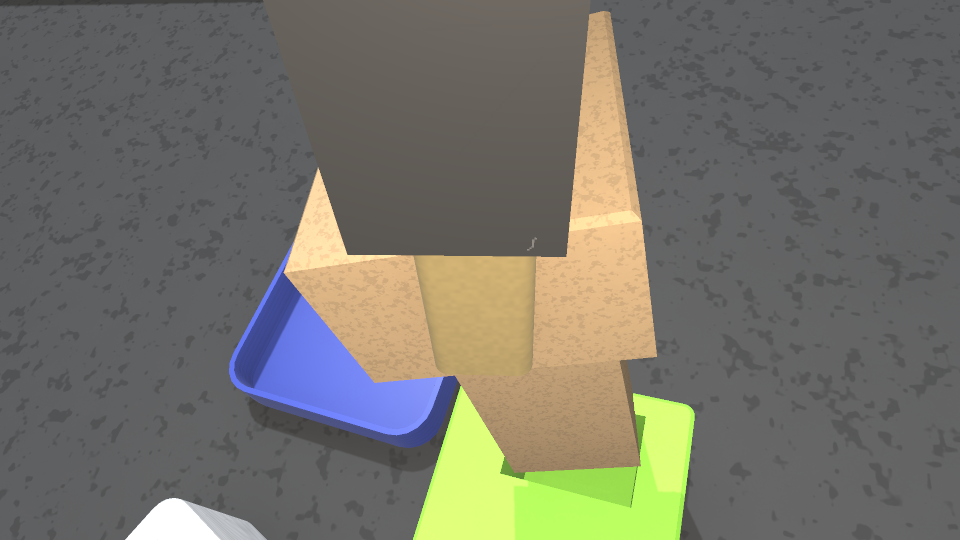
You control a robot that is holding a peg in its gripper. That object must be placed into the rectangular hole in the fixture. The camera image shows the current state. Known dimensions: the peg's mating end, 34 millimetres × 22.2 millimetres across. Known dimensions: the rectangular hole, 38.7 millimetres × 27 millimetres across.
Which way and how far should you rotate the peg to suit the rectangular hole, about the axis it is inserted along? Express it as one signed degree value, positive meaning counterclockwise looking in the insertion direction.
-15°
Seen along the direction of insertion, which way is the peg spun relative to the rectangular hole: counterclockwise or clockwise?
It's spun counterclockwise.
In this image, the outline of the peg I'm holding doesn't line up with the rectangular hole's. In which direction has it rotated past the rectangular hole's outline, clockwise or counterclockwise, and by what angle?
Counterclockwise, 15°.
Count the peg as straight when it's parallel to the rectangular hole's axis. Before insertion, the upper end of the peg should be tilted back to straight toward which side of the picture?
Right
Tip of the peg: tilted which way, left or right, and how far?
6° to the right
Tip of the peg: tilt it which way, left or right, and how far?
6° to the left
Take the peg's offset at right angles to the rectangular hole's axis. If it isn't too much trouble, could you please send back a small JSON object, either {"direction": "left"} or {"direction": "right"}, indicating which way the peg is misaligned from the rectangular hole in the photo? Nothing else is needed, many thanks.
{"direction": "right"}
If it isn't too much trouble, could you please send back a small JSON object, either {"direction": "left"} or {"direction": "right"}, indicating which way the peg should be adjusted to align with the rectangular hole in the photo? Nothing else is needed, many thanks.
{"direction": "left"}
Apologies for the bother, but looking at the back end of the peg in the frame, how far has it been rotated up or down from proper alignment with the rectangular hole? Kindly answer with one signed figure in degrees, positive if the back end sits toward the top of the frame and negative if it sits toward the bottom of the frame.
+8°
